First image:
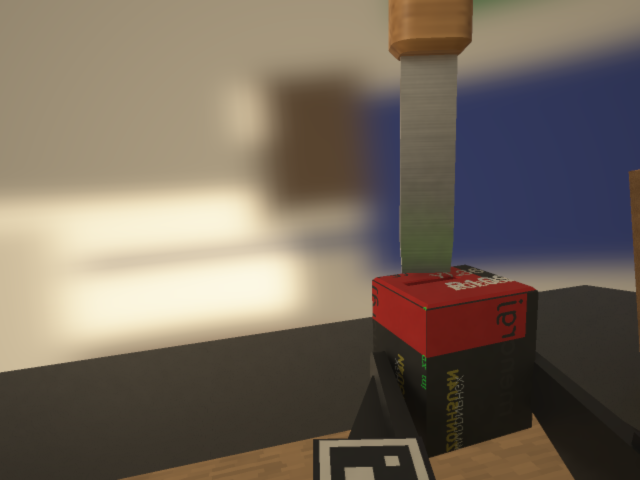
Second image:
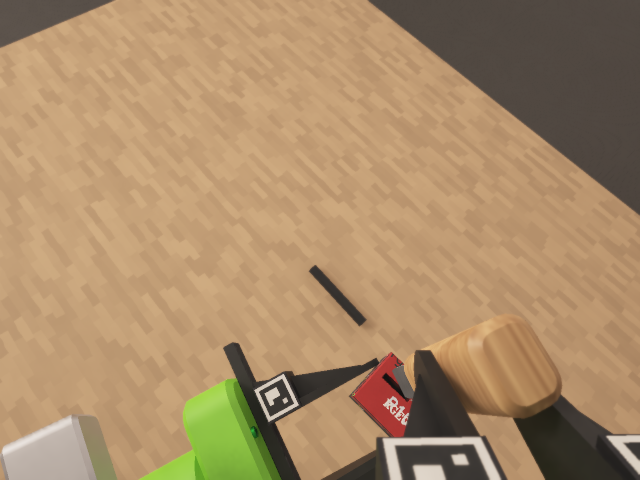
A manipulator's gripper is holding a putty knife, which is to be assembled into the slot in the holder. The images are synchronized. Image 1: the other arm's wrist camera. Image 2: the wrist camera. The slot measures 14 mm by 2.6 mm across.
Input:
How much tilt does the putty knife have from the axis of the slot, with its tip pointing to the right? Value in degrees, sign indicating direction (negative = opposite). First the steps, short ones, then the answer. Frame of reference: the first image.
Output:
Tip at (425, 272)
50 mm back along its center line: (428, 55)
If it were straight, that would be at (426, 53)
The difference has a component of 2.7 px to the right
At about 4.63 px/mm, that's 2.7 / 4.63 = 0.6 mm
Its back end leans asin(0.6 / 50) = 1° that way, so its tip points to the left
So: -1
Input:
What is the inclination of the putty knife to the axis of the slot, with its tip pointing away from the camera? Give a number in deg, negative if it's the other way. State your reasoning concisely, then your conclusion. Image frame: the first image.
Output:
If it were straight, the putty knife would be seen about 75° from end-on
It's seen about 77° from end-on
Its back end leans 77 - 75 = 2° further from the camera, so its tip points nearer to the camera
So: -2
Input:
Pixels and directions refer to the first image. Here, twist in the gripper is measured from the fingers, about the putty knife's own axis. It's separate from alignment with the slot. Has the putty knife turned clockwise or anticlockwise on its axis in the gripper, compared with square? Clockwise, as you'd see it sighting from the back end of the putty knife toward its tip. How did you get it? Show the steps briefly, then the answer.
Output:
Across its tip, its midline runs from (401, 273) to (449, 272)
Square in the fingers, that would run from (402, 270) to (450, 274)
So it's rolled about 24° anticlockwise
So: Anticlockwise
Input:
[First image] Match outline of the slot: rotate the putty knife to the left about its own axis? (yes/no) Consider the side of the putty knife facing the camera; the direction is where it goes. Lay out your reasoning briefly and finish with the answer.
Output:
Across its tip, its midline runs from (401, 273) to (449, 272)
Matched to the slot, that would run from (404, 274) to (446, 270)
So it's rolled about 21° to the left
So: No
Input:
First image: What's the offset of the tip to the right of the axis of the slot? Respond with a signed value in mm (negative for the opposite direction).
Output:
-1.3
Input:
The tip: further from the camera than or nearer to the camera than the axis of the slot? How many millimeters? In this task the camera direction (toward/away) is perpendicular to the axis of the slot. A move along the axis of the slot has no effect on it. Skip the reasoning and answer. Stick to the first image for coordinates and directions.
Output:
1.0 mm further
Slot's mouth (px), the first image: (431, 280)
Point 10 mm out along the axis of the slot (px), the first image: (431, 239)
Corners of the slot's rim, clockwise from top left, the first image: (402, 282), (452, 275), (459, 277), (408, 285)
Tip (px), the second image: (398, 383)
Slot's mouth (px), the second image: (396, 387)
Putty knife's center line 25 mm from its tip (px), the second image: (412, 381)
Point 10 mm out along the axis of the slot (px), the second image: (400, 386)
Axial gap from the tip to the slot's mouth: 1.6 mm
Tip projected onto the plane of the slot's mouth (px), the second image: (398, 383)
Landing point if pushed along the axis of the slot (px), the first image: (425, 278)
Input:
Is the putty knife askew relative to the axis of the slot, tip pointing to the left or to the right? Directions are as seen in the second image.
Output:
Left
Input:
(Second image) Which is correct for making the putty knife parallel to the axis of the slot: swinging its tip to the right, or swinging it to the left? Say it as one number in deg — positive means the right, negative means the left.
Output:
2
